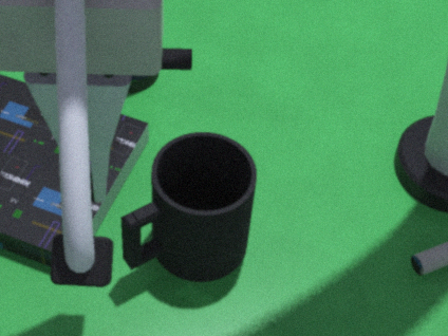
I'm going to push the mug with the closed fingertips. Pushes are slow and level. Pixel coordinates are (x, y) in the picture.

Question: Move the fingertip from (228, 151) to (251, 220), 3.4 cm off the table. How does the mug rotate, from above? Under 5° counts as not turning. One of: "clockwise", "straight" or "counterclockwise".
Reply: clockwise
